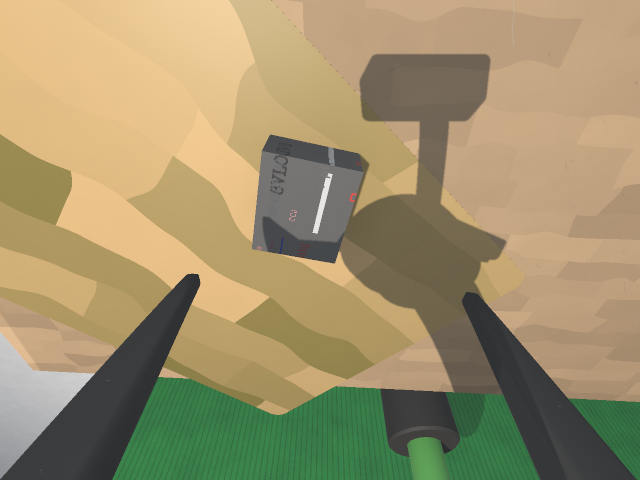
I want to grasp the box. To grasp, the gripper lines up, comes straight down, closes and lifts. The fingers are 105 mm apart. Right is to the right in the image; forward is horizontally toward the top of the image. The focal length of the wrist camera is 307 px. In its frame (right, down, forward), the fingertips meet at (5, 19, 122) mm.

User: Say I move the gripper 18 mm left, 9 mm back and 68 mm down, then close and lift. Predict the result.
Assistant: The fingers miss it, and close on air.

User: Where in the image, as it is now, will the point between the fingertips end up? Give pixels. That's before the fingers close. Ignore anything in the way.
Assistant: (300, 218)

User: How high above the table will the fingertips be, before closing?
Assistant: 32 mm
